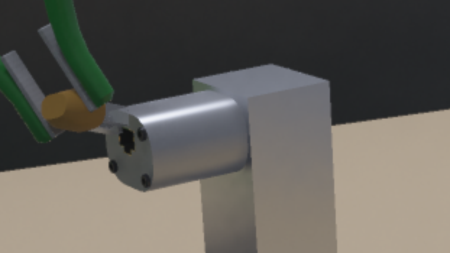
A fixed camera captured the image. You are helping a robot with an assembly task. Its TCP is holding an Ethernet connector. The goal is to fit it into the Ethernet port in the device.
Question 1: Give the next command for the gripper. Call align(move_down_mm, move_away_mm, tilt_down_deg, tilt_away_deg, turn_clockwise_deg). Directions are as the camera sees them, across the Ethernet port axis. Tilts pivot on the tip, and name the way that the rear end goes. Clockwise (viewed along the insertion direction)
align(7.4, 6.9, 15, 24, 20)
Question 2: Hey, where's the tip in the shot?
(117, 118)
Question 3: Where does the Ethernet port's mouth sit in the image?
(126, 138)
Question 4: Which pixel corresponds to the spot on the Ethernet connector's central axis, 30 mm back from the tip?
(58, 107)
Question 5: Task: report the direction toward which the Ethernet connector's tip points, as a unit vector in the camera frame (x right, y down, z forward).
[0.65, 0.04, 0.76]
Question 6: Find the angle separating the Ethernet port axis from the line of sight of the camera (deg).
65°
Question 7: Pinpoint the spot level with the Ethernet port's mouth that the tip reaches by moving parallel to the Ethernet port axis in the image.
(130, 116)
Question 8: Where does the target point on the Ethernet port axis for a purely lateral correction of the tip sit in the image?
(113, 140)
